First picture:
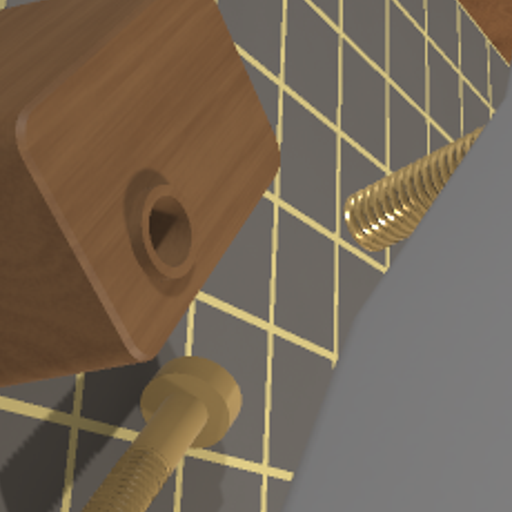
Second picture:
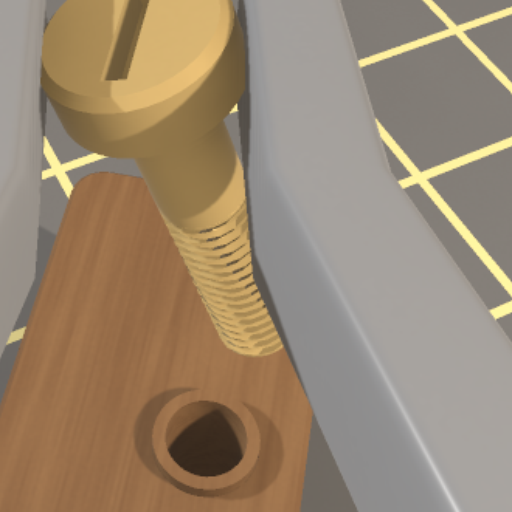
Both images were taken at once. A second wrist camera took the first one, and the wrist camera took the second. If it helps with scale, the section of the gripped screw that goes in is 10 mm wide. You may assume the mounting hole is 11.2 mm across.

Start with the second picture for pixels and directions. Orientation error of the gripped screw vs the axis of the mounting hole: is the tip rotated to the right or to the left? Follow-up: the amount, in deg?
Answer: 18° right
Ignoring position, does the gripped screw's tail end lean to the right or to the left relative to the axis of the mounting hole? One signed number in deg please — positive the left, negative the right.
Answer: +18
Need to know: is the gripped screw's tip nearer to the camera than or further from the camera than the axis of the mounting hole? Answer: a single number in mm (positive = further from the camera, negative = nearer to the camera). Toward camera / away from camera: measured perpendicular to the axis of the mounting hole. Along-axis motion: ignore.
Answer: -0.5
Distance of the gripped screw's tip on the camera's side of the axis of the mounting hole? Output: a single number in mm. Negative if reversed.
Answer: +0.5
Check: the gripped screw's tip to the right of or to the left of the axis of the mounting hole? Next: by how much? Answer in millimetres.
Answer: 4.9 mm right
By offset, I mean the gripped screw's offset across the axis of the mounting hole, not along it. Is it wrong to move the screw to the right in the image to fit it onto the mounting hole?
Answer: Yes
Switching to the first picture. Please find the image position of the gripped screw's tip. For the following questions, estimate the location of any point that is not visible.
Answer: (365, 223)
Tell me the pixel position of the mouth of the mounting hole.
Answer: (170, 231)
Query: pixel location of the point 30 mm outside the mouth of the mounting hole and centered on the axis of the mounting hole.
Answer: (350, 195)
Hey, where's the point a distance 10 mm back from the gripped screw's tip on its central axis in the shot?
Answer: (415, 197)
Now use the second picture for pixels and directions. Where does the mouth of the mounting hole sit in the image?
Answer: (206, 437)
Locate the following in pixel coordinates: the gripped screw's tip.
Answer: (259, 321)
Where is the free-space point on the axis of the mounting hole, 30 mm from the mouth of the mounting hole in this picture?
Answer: (217, 314)
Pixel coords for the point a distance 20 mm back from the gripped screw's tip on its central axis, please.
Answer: (215, 221)
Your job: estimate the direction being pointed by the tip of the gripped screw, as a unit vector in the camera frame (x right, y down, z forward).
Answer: [0.31, 0.69, 0.66]
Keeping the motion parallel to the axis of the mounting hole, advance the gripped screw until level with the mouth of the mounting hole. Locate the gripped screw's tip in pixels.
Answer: (242, 446)
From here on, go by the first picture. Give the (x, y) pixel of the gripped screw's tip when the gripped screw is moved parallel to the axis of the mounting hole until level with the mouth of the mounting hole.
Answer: (183, 258)
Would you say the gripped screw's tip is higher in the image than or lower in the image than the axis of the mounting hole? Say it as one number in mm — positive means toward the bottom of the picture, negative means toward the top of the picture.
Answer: +4.5
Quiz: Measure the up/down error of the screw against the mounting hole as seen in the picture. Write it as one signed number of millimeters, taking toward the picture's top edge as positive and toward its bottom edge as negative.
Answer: -4.5 mm
